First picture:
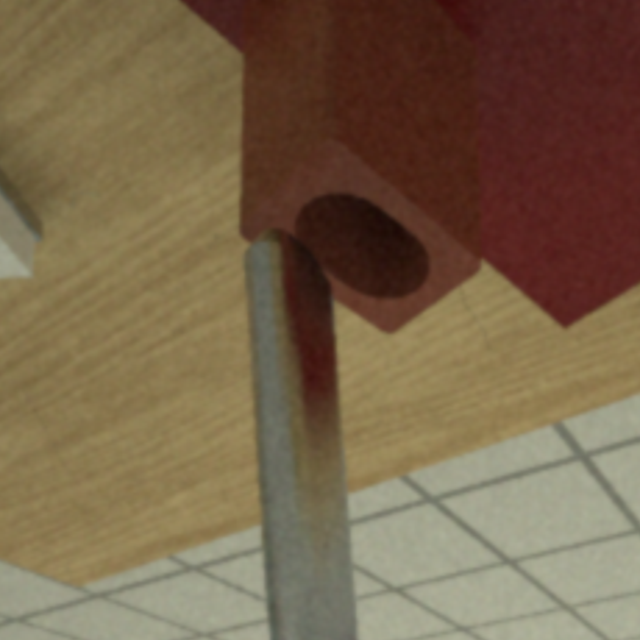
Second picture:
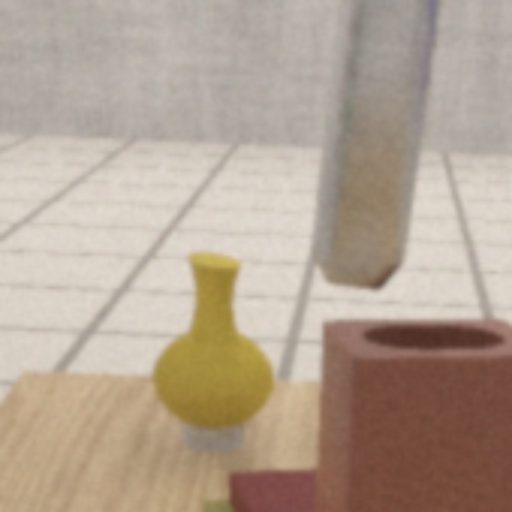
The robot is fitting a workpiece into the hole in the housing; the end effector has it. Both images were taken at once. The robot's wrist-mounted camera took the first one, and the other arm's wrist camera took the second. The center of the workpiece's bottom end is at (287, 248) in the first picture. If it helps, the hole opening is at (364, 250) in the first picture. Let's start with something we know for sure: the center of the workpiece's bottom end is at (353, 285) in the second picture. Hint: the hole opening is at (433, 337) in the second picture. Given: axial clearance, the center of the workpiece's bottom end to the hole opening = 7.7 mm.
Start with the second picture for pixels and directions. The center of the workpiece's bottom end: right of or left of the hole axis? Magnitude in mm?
Left, 12 mm
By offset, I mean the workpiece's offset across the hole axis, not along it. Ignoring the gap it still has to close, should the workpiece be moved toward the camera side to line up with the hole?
No
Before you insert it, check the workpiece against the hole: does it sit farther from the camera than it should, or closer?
Closer
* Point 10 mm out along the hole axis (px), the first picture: (364, 310)
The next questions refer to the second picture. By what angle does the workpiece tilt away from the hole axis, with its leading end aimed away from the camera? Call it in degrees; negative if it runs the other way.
-1
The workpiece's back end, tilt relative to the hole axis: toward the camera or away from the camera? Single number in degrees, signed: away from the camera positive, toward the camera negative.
1
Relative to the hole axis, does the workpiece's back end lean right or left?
Right
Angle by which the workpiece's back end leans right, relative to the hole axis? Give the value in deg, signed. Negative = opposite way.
5
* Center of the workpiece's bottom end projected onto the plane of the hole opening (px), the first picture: (288, 199)
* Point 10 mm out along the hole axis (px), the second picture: (438, 267)
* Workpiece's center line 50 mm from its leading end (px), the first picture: (311, 598)
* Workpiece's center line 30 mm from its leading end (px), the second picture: (383, 55)
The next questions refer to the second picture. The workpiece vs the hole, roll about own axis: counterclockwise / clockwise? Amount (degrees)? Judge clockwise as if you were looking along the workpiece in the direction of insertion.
Clockwise, 12°
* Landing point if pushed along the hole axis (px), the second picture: (351, 339)
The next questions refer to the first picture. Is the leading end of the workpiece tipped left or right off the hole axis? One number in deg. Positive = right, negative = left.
-4
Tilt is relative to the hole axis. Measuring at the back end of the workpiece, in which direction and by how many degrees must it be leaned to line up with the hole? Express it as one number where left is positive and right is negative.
+4°
